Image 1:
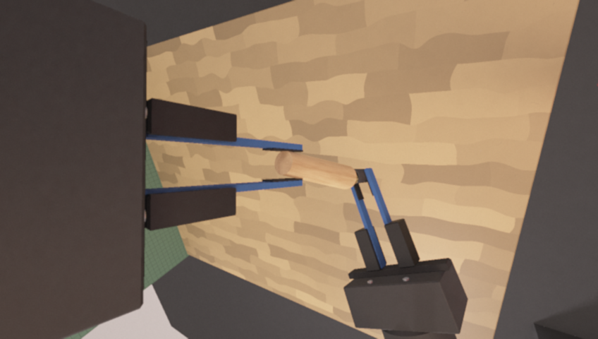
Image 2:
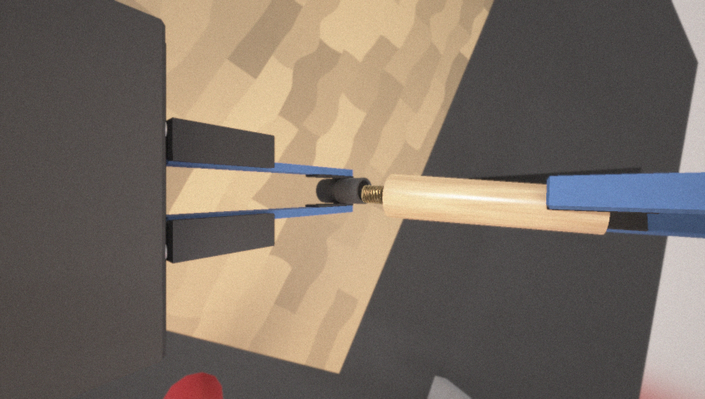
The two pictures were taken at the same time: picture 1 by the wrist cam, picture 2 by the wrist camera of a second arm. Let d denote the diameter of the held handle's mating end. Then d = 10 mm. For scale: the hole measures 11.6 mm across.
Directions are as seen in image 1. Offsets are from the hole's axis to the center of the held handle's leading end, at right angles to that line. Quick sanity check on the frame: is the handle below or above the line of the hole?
Below
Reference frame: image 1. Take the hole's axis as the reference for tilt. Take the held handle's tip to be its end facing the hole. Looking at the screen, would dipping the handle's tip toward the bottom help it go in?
No
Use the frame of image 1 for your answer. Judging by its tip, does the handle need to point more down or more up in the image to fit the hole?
up
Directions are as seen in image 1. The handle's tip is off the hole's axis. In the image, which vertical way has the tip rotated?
Down
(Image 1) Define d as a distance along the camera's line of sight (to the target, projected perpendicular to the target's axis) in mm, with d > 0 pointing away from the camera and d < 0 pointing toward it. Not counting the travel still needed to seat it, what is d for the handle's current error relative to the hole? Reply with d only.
-2.4
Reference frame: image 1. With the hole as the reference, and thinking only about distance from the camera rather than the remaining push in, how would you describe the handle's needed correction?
Further from the camera
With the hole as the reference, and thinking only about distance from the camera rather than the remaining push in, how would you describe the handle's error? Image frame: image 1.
Closer to the camera than the target
